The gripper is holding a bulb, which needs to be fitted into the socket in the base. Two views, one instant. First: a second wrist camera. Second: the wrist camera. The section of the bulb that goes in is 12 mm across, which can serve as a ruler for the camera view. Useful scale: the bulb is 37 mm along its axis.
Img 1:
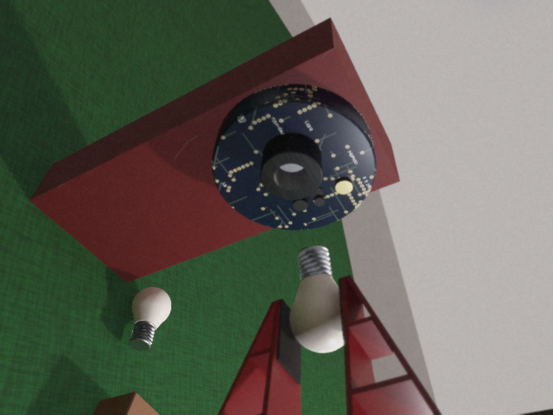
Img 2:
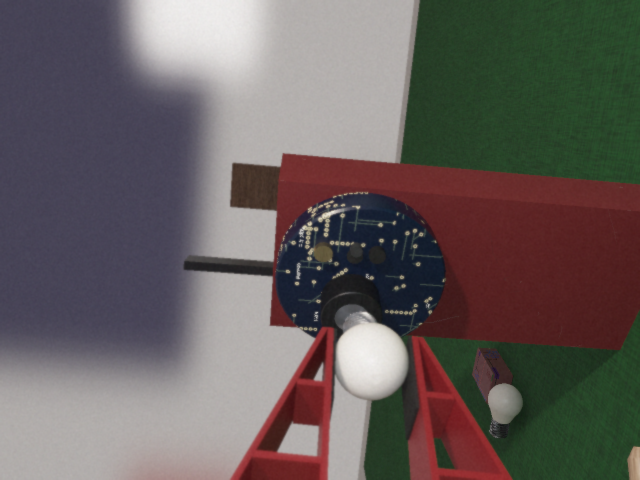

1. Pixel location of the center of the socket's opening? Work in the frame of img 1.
(291, 177)

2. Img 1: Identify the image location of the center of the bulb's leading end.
(312, 252)

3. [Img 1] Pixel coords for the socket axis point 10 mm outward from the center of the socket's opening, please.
(290, 194)

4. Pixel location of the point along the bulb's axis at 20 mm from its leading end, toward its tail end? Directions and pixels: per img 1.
(319, 303)

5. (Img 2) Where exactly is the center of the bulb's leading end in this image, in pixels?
(359, 327)

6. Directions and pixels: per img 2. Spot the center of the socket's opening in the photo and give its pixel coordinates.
(351, 318)

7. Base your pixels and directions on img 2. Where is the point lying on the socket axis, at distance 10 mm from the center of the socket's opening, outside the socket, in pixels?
(353, 334)

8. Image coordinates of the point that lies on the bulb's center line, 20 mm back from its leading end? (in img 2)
(367, 352)

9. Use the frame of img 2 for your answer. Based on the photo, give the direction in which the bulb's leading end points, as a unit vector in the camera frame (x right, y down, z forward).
[-0.06, -0.23, 0.97]

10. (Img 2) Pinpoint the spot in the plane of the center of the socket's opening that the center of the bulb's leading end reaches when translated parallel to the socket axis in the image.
(355, 283)

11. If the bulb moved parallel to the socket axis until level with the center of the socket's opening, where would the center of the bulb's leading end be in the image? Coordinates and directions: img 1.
(311, 204)

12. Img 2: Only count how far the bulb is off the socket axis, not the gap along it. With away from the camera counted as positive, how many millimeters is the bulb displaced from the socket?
-16.5 mm

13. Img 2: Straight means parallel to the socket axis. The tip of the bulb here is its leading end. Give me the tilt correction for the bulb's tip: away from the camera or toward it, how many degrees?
Toward the camera, 16°

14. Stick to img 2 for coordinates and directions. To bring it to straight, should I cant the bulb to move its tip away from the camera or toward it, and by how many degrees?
Tip toward the camera, 16°

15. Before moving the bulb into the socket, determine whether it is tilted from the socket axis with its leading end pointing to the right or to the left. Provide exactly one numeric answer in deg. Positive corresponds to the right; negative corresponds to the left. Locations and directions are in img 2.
-4

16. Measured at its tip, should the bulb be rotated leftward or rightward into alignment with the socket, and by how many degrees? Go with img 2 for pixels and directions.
Rightward, 4°

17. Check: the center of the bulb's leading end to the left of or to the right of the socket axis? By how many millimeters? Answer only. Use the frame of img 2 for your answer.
Right, 2.7 mm

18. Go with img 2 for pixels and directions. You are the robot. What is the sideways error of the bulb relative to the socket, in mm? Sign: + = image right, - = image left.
+2.7 mm

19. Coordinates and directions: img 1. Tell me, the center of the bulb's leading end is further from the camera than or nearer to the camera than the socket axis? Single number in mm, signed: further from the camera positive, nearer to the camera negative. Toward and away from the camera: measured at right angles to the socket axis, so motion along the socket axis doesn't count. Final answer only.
+14.5

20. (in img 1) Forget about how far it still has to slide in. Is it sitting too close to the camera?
No

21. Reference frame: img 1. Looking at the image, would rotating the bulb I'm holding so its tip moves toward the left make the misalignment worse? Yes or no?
Yes

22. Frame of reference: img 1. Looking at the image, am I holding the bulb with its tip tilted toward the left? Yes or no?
Yes
